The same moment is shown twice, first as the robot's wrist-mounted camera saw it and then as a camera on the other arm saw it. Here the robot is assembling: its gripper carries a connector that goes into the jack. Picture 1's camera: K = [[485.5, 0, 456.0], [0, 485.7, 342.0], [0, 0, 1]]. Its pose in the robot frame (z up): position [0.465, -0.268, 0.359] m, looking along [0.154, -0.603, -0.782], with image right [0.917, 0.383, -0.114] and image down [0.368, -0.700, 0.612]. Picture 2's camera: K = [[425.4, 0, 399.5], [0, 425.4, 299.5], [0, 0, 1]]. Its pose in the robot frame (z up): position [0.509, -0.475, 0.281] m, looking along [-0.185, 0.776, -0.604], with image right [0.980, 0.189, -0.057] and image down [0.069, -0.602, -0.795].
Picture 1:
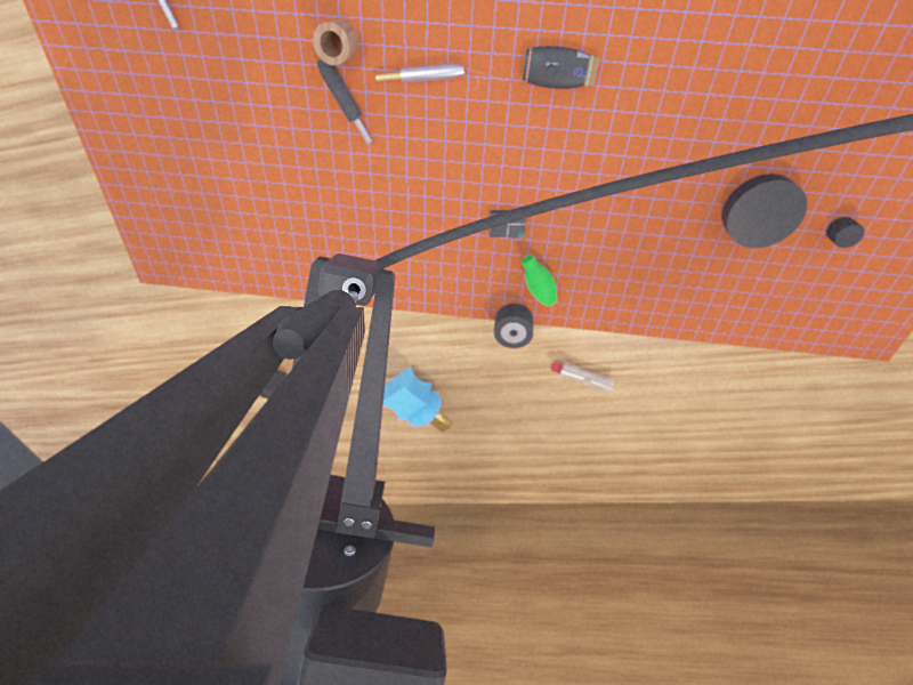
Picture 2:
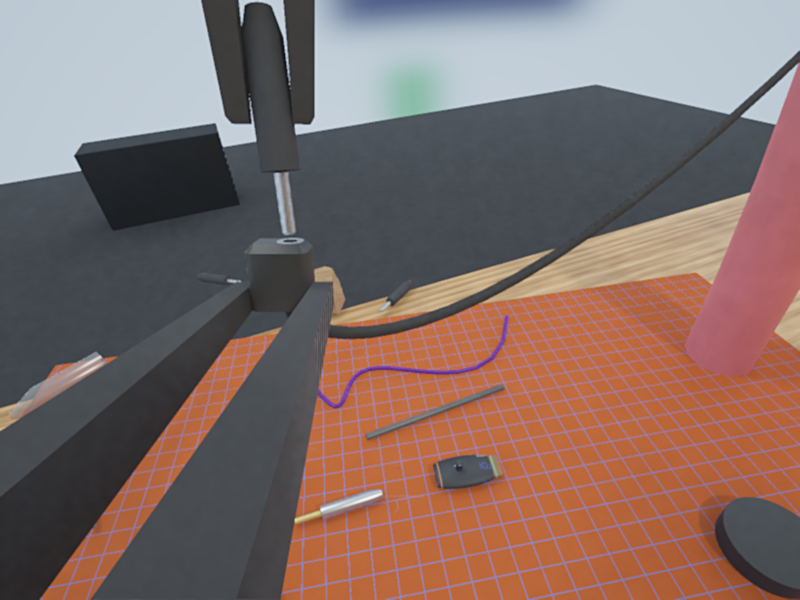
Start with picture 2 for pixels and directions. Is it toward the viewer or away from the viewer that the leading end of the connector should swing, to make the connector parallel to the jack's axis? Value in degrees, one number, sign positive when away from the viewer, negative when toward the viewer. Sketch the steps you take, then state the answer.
If it were straight, the connector would be seen about 79° from end-on
It's seen about 85° from end-on
Its tail end leans 85 - 79 = 6° away from the viewer, so its leading end points toward the viewer
Final answer: 6

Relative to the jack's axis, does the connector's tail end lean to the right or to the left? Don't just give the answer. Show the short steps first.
Leading end at [289, 234]
50 mm back along its center line: [263, 45]
If it were straight, that would be at [271, 39]
The difference has a component of 8.7 px to the left
At about 4.0 px/mm, that's 8.7 / 4.0 = 2.2 mm
Its tail end leans asin(2.2 / 50) = 3° that way, so its leading end points to the right
Final answer: Left

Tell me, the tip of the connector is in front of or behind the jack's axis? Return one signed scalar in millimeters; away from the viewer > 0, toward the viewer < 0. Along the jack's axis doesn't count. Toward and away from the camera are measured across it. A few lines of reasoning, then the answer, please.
Picture 2: leading end at [289, 234], jack at [290, 241]
Picture 1: leading end at [353, 296], jack at [354, 289]
Let g be the gap along the axis, d the offset away from picture 2's camera, and s the offset to the right in picture 2
s ≈ -0.1 mm
In picture 2 it looks 2.0 mm out along the axis: 0.98 g + 0.21 d = 2.0
In picture 1 it looks 2.3 mm out along the axis: 0.34 g - 0.73 d - 0.59 s = 2.3
Solving: g = 2.5 mm, d = -1.9 mm
Final answer: -1.9

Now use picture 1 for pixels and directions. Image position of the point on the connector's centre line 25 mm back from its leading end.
[331, 312]

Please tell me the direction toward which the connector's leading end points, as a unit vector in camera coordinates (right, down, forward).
[0.05, -0.28, 0.96]

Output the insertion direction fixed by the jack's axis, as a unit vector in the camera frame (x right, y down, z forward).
[0.00, -0.38, 0.92]

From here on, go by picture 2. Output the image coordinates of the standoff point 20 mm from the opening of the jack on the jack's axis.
[284, 172]

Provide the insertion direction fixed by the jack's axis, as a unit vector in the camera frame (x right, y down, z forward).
[0.00, 0.94, 0.35]

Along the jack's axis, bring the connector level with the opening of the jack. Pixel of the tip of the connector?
[290, 242]

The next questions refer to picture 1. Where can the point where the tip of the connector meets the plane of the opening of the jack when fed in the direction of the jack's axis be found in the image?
[354, 294]

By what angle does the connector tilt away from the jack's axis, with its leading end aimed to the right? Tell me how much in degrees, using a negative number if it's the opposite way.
3

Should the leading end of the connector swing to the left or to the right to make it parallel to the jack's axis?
Left
